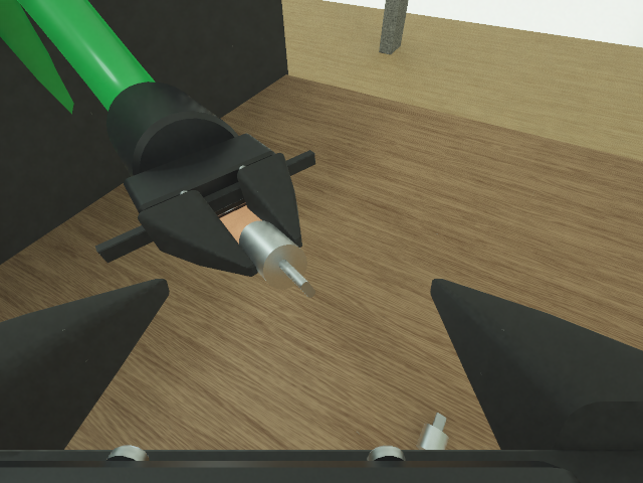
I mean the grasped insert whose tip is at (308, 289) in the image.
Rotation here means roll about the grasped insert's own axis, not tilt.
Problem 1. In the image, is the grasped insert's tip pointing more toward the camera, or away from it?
toward

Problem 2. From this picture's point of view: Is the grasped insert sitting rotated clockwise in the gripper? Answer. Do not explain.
no
